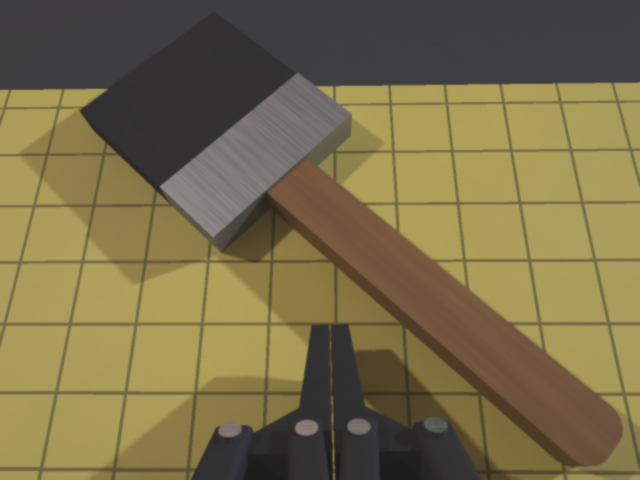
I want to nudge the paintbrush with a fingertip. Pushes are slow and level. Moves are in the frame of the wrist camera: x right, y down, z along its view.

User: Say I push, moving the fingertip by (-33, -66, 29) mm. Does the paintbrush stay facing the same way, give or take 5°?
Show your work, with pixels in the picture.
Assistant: The push goes from (330, 350) to (233, 141).
In the picture, it goes mostly up.
The center of mass is at (285, 180).
The push's line passes left of the center of mass.
Pushing up, left of the center of mass, turns it clockwise.
Answer: No
